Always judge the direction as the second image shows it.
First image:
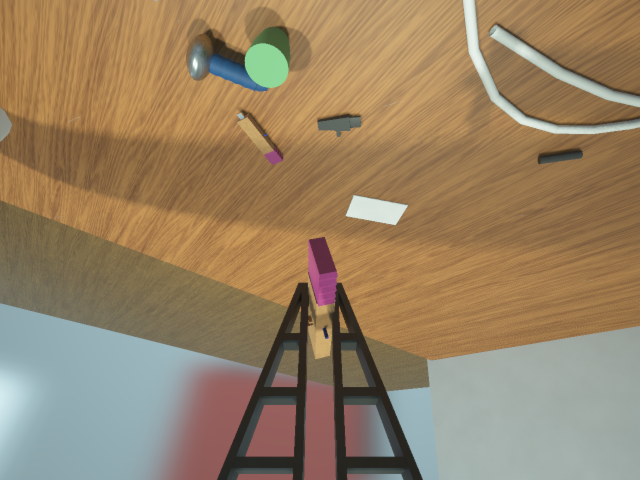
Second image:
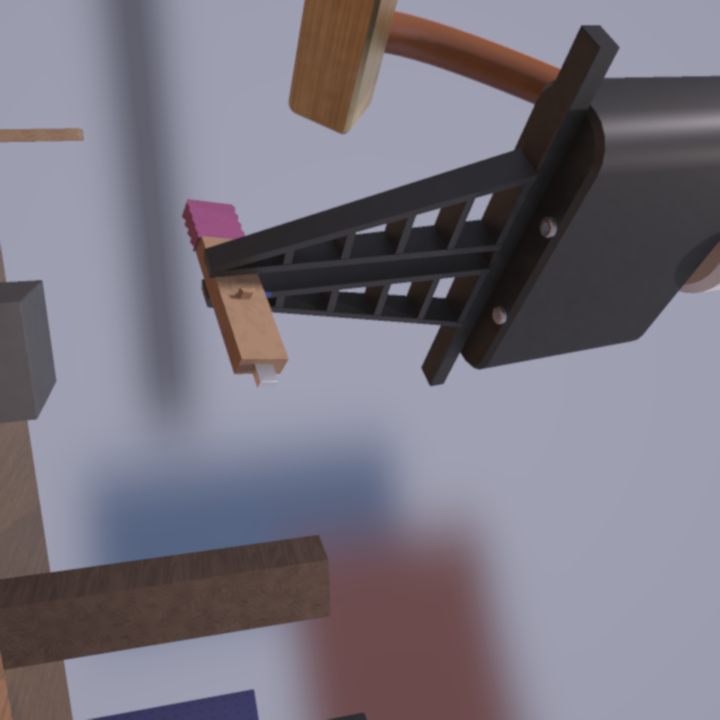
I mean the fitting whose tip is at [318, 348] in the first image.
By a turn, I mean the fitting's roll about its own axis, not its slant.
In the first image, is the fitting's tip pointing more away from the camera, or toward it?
Away
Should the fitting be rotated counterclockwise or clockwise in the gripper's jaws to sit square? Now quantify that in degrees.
14° counterclockwise
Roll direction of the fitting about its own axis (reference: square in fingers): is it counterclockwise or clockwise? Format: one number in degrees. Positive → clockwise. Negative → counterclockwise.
14
